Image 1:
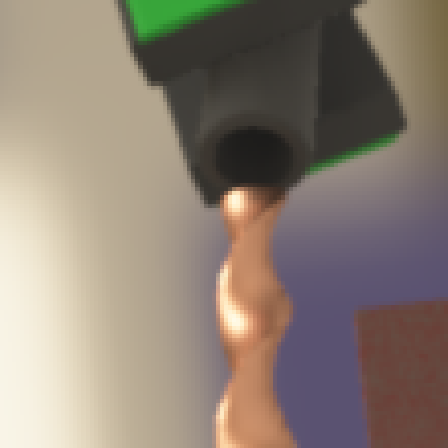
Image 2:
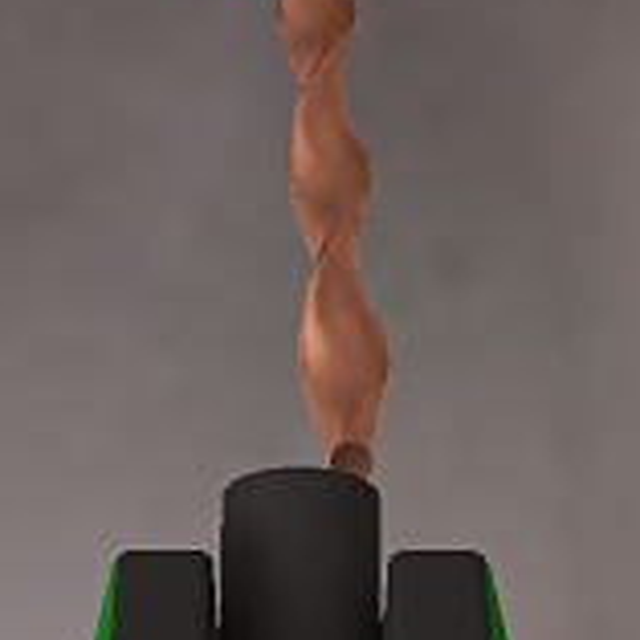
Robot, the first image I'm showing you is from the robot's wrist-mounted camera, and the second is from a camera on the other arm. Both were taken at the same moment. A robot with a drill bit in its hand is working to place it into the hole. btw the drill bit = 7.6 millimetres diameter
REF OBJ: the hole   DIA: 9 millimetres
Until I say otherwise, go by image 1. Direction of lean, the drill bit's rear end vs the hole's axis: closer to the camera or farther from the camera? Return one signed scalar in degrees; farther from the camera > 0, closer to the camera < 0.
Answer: -5
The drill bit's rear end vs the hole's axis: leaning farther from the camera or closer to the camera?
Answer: Closer
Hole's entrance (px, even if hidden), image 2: (300, 492)
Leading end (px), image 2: (352, 462)
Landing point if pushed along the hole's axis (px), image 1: (256, 186)
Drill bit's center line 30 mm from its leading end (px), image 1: (255, 397)
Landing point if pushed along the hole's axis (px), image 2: (352, 488)
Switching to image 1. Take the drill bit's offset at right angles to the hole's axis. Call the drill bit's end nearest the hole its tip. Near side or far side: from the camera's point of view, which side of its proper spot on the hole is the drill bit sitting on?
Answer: Far side
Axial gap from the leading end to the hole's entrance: 2.1 mm
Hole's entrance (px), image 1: (253, 158)
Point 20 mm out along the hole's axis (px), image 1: (240, 291)
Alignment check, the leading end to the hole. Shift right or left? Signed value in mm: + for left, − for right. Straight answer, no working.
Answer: 0.6
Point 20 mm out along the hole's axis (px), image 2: (300, 268)
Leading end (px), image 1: (254, 199)
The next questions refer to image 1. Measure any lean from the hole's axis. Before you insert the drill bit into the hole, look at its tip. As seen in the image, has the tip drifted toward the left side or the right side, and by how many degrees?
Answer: The left side, 4 degrees
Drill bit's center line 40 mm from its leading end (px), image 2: (322, 74)
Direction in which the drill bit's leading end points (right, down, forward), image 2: [0.05, 0.93, -0.37]
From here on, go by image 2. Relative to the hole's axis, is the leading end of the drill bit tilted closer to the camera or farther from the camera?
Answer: Closer
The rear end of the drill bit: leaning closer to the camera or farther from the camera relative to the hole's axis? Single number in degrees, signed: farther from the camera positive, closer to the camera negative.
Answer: 5
